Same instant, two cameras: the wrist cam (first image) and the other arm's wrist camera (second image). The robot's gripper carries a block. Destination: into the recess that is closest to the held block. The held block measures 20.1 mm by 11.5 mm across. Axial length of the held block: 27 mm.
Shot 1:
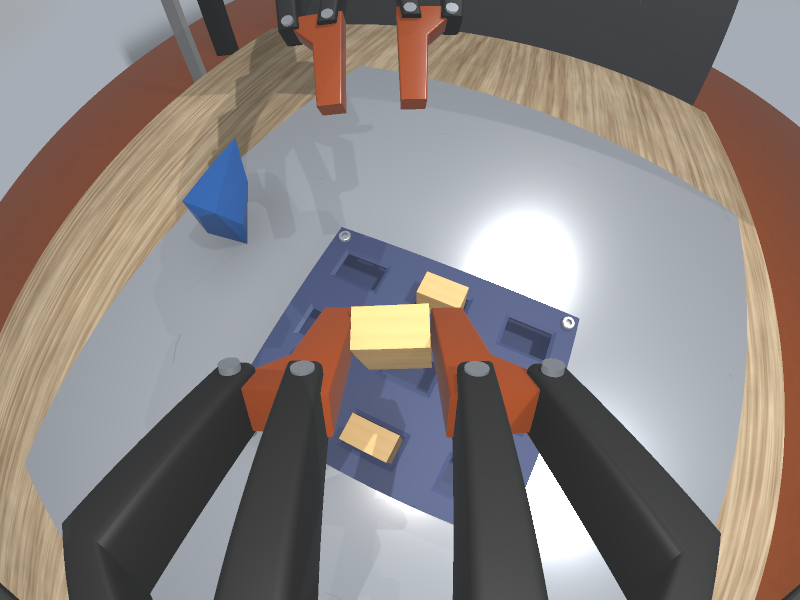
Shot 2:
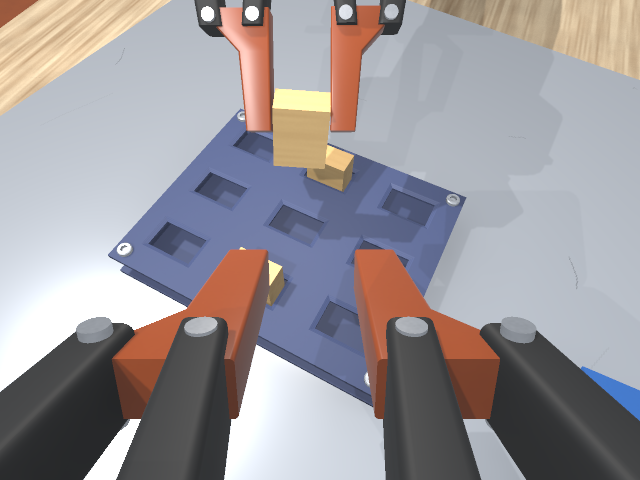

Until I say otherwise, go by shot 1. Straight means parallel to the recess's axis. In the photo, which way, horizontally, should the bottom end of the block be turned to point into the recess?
Left
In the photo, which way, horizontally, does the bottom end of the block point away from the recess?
Right
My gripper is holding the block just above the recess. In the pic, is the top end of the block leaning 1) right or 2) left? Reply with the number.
2
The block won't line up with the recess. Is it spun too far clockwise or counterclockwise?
It's spun 26° too far counterclockwise.
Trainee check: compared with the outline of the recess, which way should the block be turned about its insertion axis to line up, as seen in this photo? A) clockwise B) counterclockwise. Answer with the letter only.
A
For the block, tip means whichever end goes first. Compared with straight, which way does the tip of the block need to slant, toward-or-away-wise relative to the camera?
Toward the camera
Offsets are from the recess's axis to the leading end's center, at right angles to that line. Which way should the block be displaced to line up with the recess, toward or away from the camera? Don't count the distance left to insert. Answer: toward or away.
away
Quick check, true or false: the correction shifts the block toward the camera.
False
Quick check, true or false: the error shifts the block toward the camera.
True
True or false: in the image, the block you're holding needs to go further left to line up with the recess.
False
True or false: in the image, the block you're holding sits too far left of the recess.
True
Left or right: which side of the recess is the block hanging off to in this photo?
left
